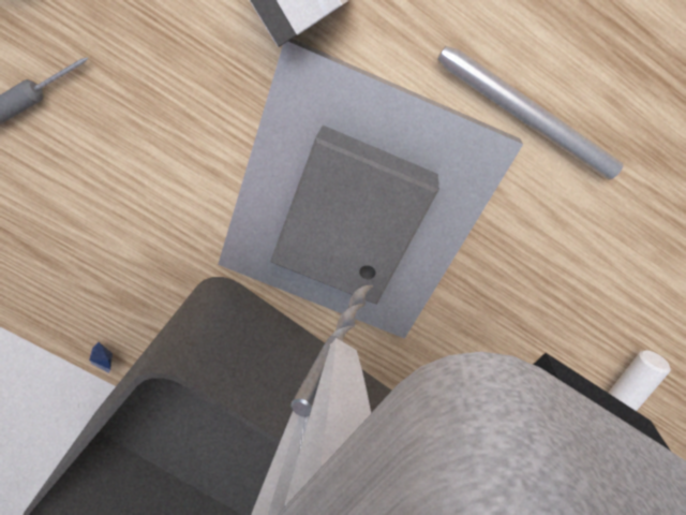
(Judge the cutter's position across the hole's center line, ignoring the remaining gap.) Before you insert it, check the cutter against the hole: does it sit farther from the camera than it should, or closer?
Closer
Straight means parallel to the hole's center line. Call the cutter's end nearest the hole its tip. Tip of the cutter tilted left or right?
Right
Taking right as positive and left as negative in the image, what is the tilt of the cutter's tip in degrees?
9°
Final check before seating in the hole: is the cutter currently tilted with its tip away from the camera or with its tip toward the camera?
It is tilted with its tip 5° away from the camera.
